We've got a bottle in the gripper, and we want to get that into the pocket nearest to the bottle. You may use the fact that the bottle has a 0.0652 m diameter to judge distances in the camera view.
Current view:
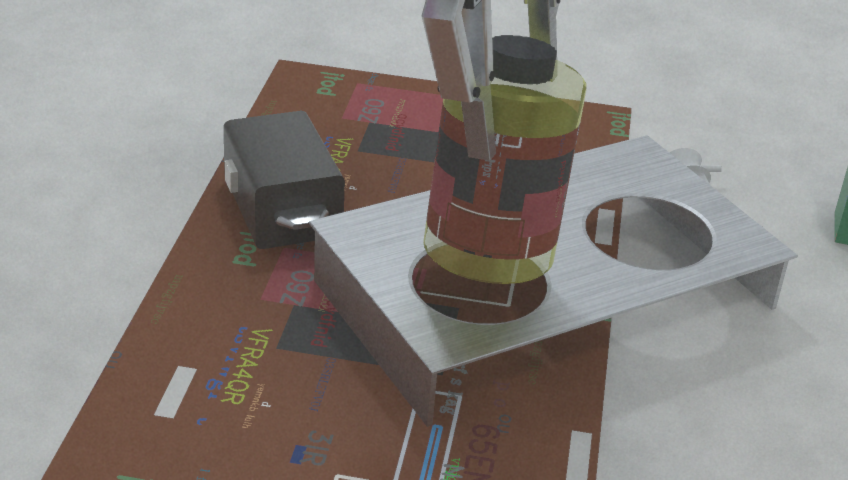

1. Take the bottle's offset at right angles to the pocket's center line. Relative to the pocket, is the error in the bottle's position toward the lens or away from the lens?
Toward the lens
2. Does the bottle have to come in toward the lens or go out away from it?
out
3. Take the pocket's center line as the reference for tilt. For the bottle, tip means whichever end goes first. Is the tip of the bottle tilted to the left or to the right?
The tip is tilted to the left.
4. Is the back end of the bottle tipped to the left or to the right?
right
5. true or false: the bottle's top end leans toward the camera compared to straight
false
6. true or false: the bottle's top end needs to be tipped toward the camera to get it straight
true
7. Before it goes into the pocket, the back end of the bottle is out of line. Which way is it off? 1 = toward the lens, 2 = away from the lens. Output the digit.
2
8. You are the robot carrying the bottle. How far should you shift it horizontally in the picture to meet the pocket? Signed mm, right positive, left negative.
-3 mm
